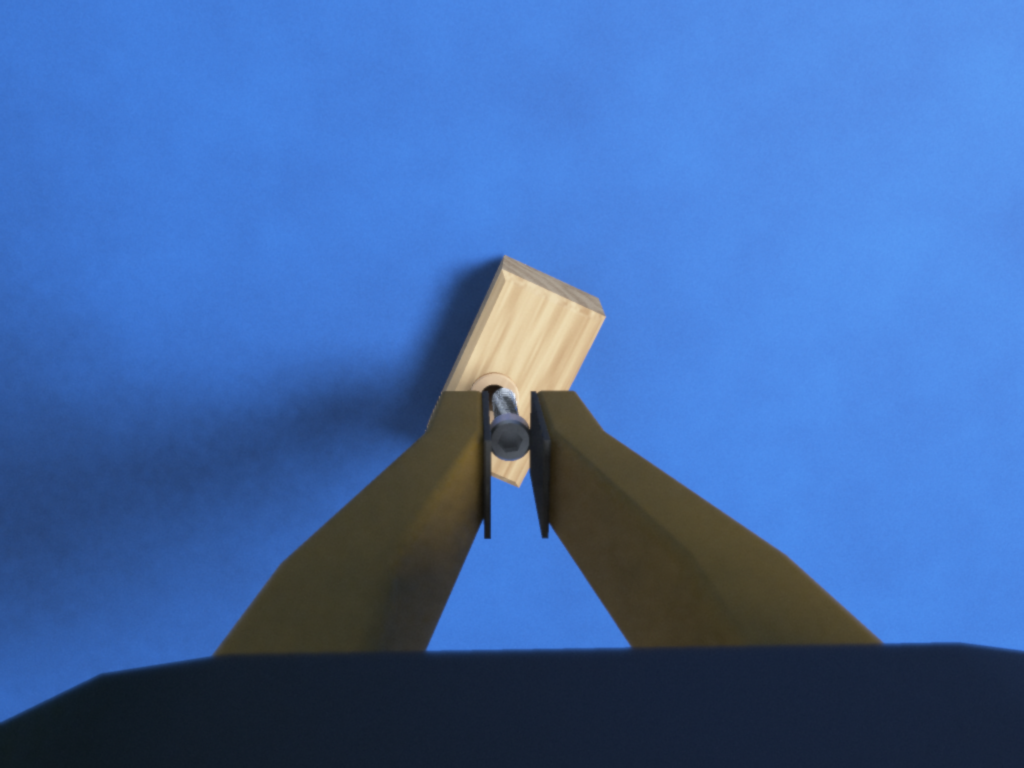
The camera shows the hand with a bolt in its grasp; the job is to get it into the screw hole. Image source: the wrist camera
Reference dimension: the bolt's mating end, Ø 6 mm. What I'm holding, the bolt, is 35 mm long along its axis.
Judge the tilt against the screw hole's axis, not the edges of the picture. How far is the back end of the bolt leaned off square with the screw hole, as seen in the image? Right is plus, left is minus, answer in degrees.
3°
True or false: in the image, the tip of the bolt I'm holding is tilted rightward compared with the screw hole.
False
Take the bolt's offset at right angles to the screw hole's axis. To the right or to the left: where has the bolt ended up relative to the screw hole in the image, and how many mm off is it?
To the right, 2 mm
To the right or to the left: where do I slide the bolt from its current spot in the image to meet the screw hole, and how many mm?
To the left, 2 mm
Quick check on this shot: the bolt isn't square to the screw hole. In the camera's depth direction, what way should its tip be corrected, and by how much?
Toward the camera, 4°
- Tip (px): x=503, y=398
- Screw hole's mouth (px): x=494, y=397
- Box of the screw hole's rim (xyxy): [480, 384, 508, 411]
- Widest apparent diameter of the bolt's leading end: 23 px
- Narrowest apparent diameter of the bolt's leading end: 22 px
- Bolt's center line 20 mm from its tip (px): x=507, y=421
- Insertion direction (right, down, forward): [0.02, -0.30, 0.95]
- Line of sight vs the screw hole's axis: 19°
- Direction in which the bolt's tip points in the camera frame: [-0.05, -0.24, 0.97]
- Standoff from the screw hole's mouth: 1 mm
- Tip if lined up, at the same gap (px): x=494, y=399
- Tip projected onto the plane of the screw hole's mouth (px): x=504, y=397
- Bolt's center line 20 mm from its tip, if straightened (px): x=501, y=426
